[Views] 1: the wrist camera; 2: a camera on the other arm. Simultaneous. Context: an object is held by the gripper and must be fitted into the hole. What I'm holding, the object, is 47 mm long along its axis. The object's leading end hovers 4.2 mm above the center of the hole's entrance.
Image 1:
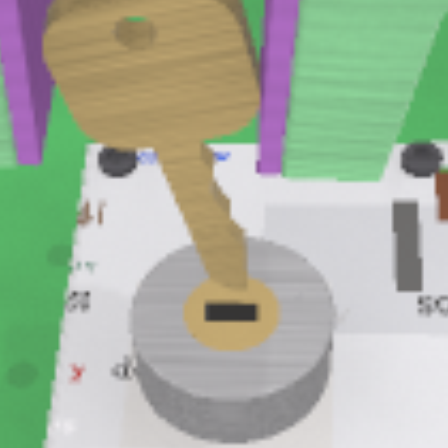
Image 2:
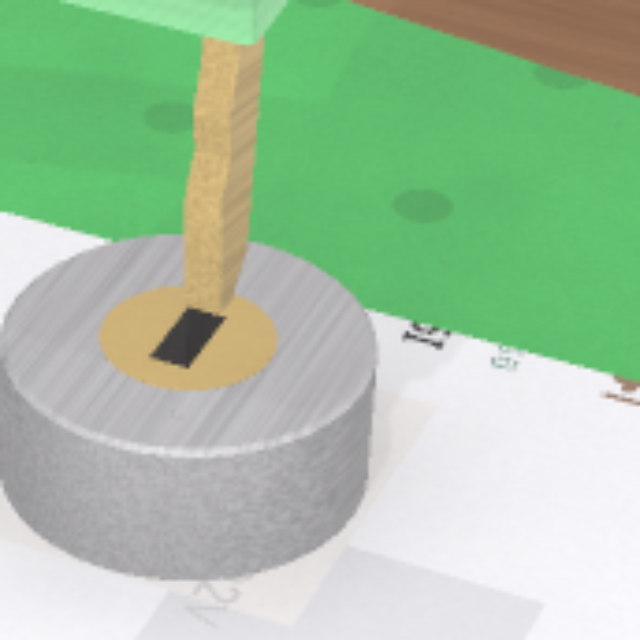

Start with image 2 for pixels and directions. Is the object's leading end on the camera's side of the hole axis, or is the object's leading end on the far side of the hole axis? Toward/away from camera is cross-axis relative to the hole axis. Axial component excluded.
Camera's side
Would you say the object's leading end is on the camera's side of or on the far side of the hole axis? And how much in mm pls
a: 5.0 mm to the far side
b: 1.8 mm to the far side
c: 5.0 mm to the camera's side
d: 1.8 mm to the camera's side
d
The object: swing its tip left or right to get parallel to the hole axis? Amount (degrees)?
Right, 2°
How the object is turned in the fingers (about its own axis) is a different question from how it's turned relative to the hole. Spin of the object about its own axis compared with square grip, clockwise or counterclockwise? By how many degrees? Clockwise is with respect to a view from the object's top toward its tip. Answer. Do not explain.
Counterclockwise, 1°
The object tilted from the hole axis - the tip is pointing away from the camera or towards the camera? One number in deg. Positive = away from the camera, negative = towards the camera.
-12
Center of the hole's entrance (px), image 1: (231, 312)
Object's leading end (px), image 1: (240, 280)
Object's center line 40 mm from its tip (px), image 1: (147, 45)
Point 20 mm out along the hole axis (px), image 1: (228, 206)
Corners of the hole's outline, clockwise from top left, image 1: (205, 302), (258, 303), (257, 322), (204, 321)
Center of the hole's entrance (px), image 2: (188, 337)
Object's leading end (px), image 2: (208, 303)
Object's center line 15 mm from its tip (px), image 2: (223, 94)
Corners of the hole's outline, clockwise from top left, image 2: (188, 306), (227, 317), (188, 369), (148, 358)
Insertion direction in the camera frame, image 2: [0.02, 0.75, 0.67]
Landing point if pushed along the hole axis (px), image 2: (205, 353)
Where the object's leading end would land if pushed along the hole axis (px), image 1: (241, 301)
